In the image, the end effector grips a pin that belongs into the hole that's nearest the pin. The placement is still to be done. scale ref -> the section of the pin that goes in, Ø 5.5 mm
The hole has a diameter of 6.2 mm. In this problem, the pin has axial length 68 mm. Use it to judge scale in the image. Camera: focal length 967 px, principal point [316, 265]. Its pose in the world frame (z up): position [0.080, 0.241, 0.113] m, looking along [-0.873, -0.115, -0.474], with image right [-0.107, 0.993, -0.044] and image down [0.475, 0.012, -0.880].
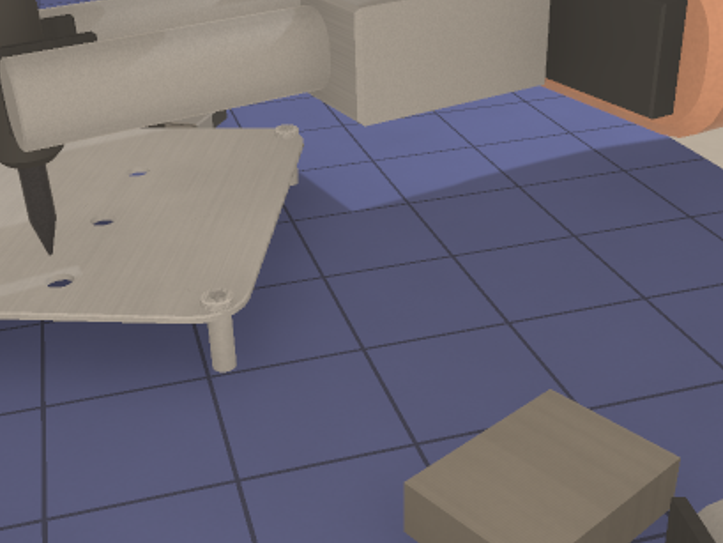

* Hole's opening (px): [59, 280]
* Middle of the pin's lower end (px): [50, 254]
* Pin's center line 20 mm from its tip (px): [31, 164]
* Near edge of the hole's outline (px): [60, 287]
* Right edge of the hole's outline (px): [74, 277]
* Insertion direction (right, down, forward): [0.04, 0.88, 0.47]
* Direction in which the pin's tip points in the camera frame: [0.06, 0.88, 0.48]
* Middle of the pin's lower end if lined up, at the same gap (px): [53, 247]
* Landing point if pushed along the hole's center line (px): [57, 287]

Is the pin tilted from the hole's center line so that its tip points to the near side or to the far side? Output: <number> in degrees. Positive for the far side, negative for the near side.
0

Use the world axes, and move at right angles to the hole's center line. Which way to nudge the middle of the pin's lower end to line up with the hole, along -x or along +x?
-x

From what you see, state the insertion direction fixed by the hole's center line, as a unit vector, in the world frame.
[0.00, 0.00, -1.00]

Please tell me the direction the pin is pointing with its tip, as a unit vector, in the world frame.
[-0.01, 0.01, -1.00]

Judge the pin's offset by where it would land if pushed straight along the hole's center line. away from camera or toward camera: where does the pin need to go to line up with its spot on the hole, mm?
away from camera, 3 mm

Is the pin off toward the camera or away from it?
toward
